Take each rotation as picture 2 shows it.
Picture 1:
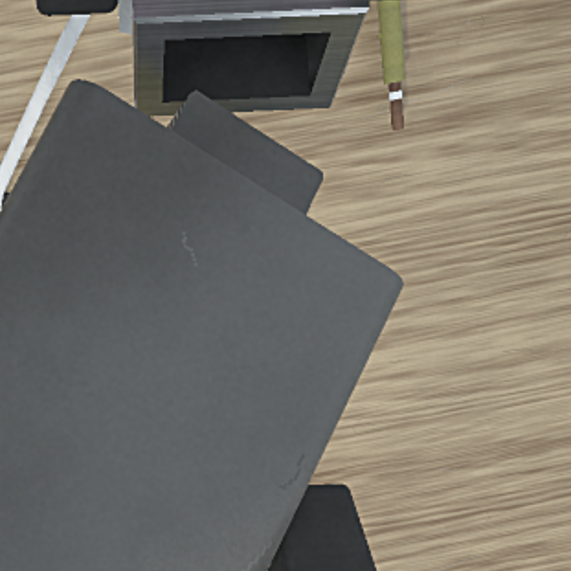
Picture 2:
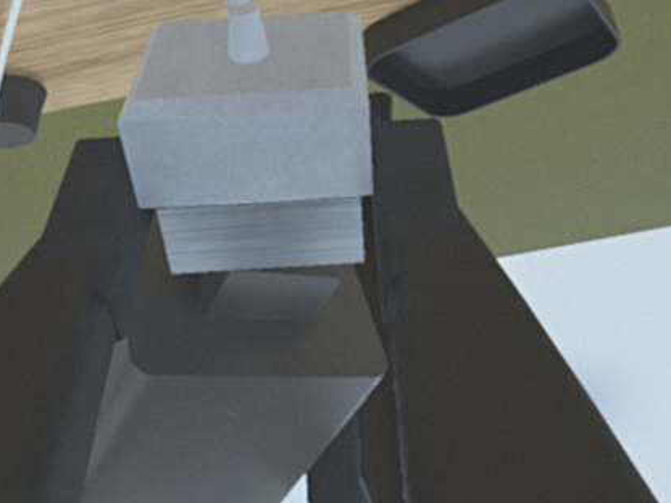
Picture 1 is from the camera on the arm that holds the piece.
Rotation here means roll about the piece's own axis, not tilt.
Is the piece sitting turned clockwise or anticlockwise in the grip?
anticlockwise
